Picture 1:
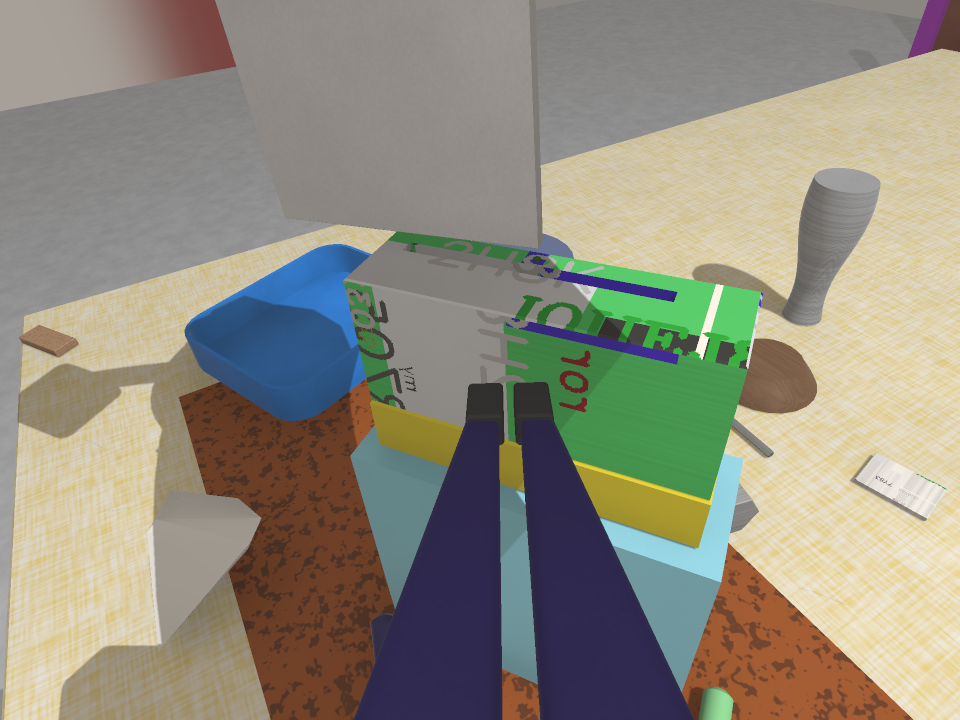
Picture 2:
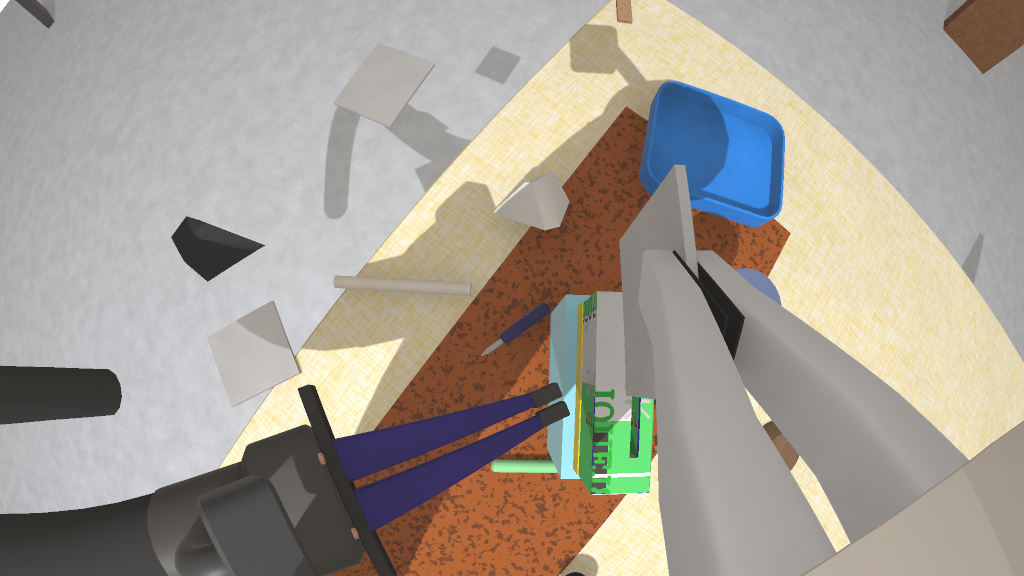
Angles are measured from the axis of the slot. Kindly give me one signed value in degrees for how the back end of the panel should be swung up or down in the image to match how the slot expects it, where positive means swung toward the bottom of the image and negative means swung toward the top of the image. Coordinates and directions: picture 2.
+2°
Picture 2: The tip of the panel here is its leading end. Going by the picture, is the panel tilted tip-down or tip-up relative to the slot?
tip-down
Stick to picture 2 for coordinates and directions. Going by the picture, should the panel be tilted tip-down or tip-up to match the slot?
tip-up
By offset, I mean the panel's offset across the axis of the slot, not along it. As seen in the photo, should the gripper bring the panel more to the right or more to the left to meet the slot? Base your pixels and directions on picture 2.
It should bring it more to the right.
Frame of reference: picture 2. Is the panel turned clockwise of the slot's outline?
No.
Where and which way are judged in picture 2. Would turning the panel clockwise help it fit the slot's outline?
Yes.
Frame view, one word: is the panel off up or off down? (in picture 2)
up
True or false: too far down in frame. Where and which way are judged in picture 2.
False
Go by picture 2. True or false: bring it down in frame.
True
